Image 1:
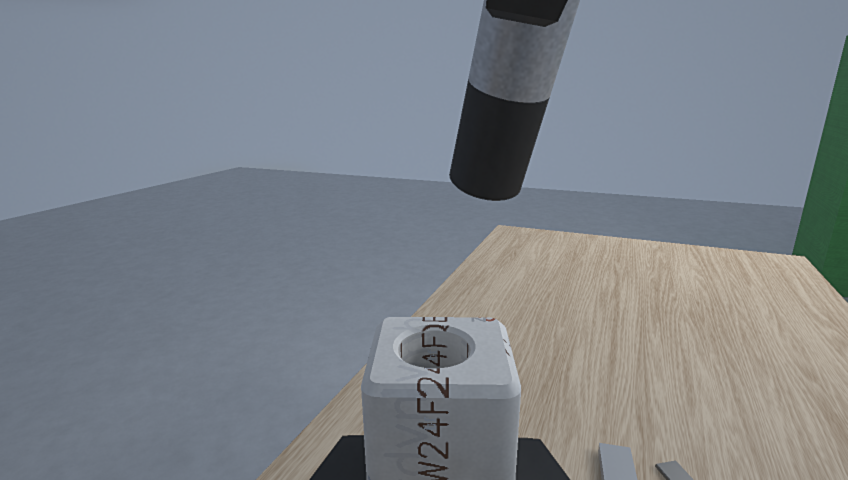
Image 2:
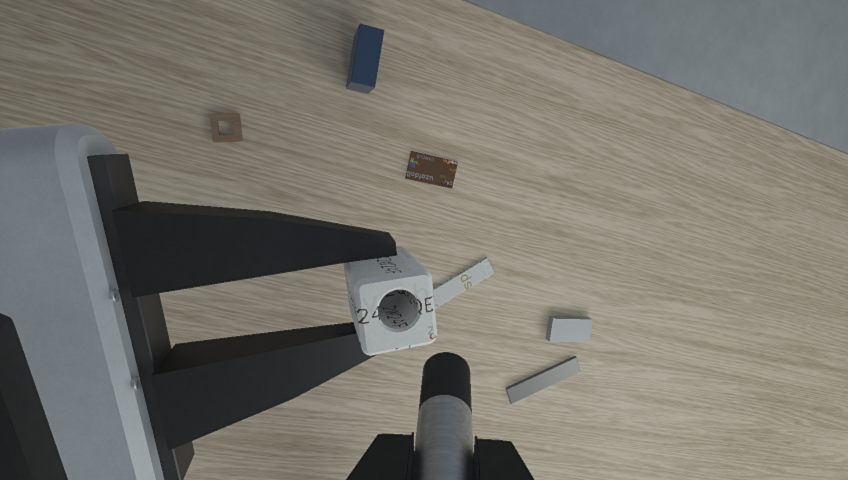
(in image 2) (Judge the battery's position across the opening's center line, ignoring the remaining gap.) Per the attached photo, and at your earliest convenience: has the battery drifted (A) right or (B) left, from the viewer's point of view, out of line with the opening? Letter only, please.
A
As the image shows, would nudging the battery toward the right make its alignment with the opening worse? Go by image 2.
Yes
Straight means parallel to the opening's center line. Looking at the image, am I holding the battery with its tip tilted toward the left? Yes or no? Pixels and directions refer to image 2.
No
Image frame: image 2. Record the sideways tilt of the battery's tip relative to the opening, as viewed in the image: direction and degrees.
Right, 18°
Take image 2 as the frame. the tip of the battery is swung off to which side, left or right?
right
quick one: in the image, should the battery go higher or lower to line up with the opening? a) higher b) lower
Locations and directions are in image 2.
a
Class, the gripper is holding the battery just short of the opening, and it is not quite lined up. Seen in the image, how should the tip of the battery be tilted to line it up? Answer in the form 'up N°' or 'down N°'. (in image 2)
down 11°
